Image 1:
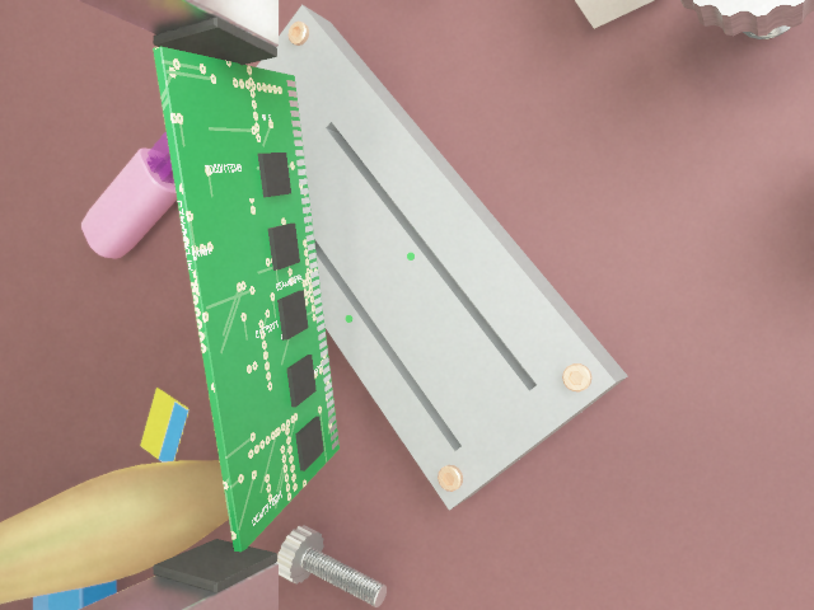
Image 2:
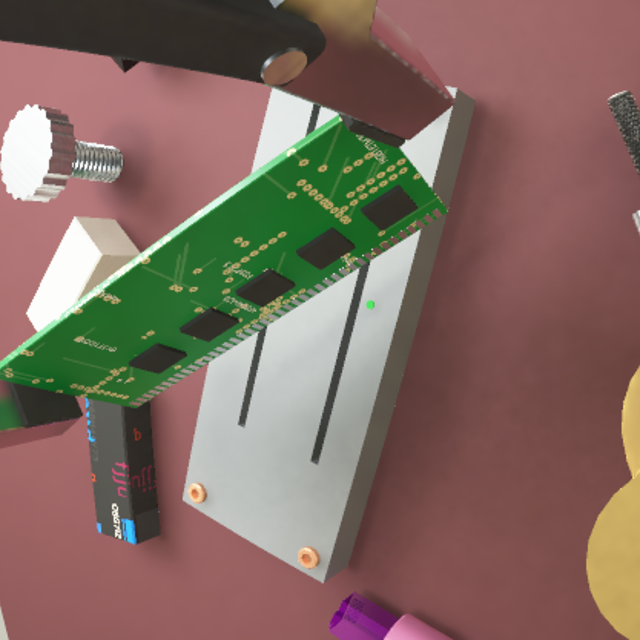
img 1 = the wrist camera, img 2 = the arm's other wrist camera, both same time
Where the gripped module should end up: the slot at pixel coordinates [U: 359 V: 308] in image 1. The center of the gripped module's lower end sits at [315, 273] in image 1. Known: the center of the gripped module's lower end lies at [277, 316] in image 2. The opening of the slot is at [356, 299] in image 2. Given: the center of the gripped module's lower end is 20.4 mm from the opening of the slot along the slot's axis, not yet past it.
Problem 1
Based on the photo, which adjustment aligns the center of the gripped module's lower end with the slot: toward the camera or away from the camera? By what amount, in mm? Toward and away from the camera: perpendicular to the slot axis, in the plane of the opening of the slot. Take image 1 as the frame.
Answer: away, 1.6 mm
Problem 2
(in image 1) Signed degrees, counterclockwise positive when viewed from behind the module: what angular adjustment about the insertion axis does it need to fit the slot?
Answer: +40
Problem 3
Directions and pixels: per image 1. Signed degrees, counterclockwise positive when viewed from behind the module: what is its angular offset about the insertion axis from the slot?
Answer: -40
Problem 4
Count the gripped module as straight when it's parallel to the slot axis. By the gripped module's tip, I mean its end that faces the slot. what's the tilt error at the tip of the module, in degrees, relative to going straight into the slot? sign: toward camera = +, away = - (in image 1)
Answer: -12°
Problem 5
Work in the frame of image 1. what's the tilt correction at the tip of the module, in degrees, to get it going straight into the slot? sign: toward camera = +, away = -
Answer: +12°
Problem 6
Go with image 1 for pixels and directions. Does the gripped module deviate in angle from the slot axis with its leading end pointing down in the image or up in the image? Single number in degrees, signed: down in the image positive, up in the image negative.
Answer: -12
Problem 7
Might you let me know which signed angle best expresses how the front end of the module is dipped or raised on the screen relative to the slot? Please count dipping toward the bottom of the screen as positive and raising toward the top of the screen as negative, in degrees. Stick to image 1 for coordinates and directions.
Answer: -12°
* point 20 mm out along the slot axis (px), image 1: [309, 309]
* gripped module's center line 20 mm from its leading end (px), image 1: [271, 291]
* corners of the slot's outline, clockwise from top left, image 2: [396, 125], [404, 127], [319, 460], [311, 456]
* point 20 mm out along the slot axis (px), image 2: [309, 303]
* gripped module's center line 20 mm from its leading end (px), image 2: [224, 291]
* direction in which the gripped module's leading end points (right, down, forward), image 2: [0.39, 0.28, 0.88]
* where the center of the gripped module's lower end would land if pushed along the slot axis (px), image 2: [327, 311]
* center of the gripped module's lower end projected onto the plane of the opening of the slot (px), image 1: [365, 276]
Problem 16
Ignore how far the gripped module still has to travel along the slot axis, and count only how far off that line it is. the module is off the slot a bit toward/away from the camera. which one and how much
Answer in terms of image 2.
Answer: away, 8.1 mm
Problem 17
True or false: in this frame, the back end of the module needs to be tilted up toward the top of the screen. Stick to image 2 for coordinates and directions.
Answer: False
